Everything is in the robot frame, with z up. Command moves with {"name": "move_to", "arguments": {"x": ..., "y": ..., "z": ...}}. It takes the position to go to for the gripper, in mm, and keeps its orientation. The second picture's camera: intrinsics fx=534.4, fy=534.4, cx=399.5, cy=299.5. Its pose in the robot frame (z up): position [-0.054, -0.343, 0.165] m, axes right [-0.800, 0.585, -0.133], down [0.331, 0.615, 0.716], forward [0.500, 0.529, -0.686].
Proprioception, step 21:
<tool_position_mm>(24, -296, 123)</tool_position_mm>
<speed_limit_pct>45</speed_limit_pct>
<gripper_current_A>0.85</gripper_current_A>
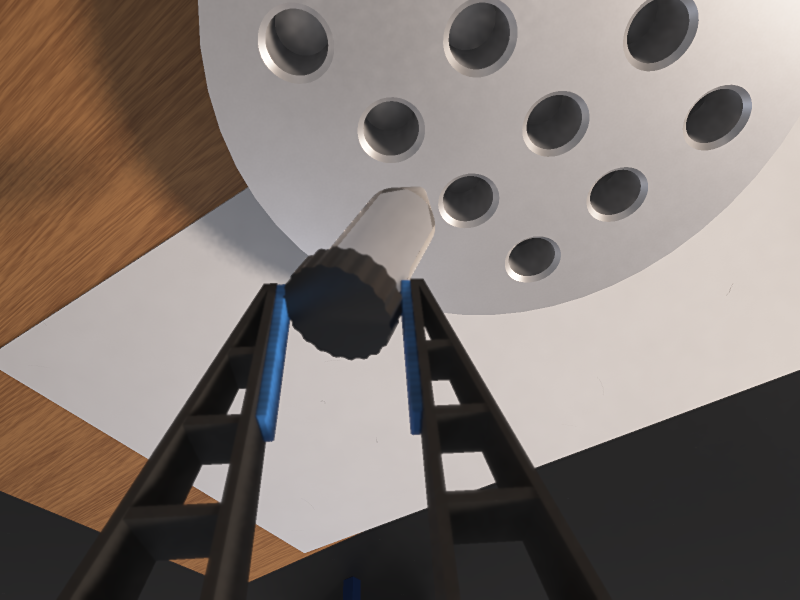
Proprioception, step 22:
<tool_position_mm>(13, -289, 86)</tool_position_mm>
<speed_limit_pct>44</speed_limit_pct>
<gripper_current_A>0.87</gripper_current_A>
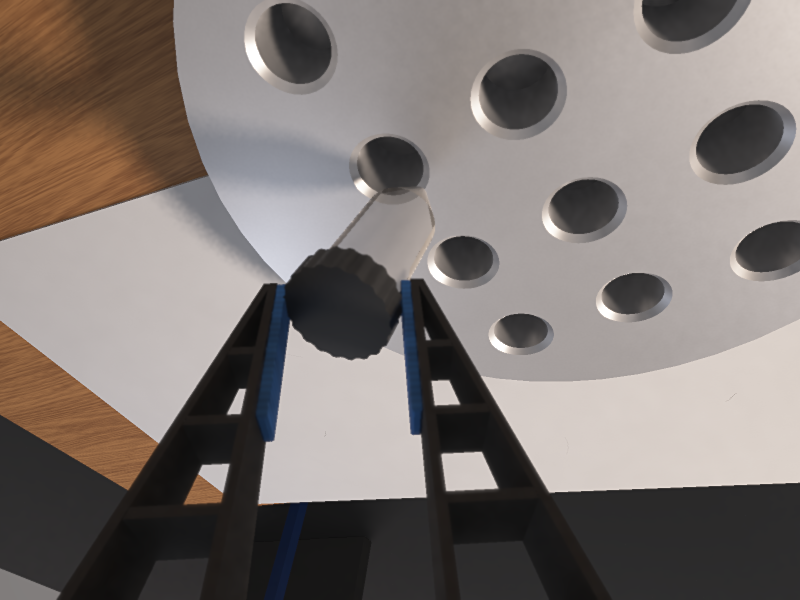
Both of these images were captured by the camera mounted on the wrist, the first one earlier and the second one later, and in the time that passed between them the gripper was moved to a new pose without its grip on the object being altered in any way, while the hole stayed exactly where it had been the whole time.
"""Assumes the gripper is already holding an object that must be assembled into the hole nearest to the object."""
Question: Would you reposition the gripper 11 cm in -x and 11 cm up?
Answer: {"name": "move_to", "arguments": {"x": -97, "y": -289, "z": 196}}
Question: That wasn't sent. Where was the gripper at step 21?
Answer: (24, -296, 123)
